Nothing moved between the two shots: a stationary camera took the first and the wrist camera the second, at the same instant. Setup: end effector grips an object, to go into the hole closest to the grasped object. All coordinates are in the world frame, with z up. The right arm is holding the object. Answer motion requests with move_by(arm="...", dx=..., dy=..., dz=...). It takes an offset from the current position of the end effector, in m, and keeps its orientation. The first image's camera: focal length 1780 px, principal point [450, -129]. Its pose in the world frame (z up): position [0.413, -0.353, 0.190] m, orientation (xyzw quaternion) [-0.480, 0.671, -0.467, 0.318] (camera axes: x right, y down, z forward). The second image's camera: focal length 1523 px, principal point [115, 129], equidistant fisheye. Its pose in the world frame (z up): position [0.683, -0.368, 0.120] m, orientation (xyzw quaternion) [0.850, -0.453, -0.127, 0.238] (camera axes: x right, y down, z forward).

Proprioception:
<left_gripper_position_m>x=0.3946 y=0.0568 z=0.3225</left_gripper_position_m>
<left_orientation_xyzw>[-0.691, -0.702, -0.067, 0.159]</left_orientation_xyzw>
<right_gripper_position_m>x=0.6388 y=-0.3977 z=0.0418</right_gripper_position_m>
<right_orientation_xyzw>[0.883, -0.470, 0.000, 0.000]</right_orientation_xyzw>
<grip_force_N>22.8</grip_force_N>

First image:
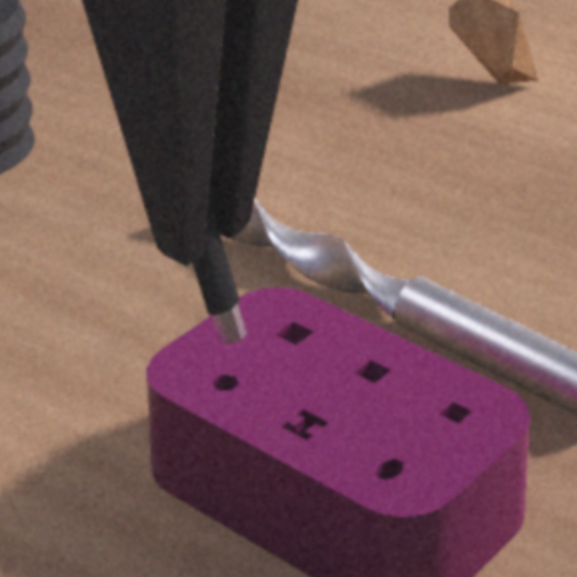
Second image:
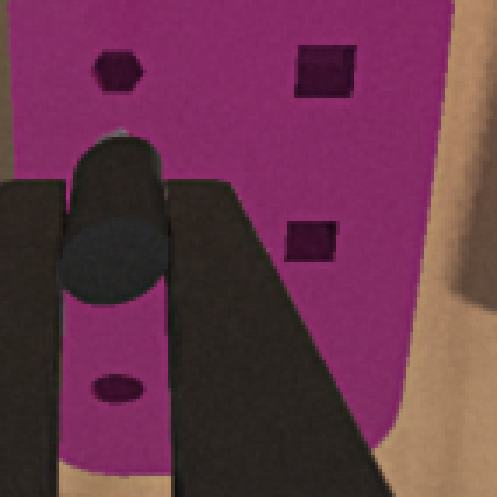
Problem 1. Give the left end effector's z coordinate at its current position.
0.3225 m
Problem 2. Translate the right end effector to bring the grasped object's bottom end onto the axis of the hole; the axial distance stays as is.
move_by(arm="right", dx=0.0015, dy=0.0011, dz=0.0000)
